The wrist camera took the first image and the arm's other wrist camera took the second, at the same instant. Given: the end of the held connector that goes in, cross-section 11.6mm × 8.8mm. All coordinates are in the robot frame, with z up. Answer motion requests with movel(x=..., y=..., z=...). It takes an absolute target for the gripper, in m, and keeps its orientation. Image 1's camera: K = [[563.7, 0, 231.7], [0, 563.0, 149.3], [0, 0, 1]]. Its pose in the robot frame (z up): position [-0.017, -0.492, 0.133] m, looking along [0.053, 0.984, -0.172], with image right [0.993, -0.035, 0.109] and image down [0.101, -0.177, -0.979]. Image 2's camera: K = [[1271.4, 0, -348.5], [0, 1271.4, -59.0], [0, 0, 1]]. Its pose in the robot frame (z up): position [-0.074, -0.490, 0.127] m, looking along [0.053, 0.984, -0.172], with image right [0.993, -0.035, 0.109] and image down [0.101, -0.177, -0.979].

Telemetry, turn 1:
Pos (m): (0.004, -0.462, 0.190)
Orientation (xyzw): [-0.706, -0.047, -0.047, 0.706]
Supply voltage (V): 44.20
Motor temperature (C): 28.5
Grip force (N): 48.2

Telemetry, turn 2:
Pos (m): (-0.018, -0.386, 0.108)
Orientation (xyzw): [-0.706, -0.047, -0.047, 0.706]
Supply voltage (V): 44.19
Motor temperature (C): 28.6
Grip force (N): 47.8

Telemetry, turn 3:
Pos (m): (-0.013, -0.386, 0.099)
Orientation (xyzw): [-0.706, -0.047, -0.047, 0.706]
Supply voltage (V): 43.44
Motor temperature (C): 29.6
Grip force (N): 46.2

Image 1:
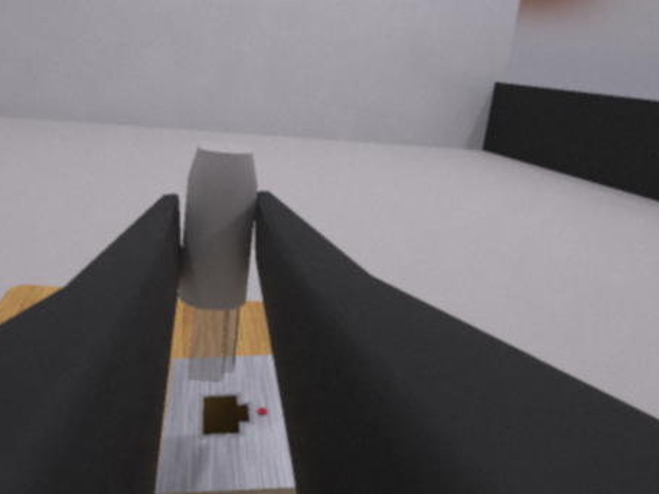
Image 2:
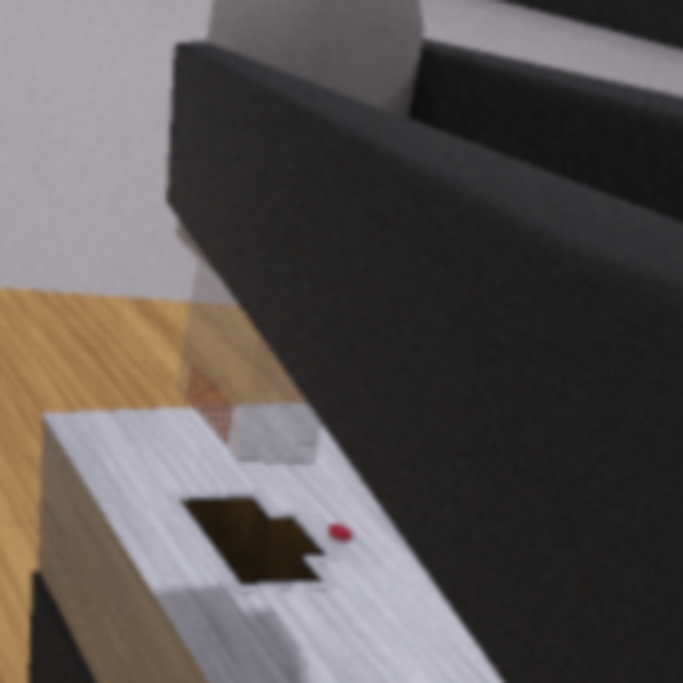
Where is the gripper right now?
(-0.013, -0.386, 0.099)

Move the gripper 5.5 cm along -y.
movel(x=-0.013, y=-0.441, z=0.099)

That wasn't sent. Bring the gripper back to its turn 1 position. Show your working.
Now at (-0.013, -0.386, 0.099)
Move by (0.017, -0.076, 0.091)
x: -0.013 + 0.017 = 0.004
y: -0.386 - 0.076 = -0.462
z: 0.099 + 0.091 = 0.190
=> movel(x=0.004, y=-0.462, z=0.190)

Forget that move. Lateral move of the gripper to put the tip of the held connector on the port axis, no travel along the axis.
movel(x=-0.010, y=-0.383, z=0.099)
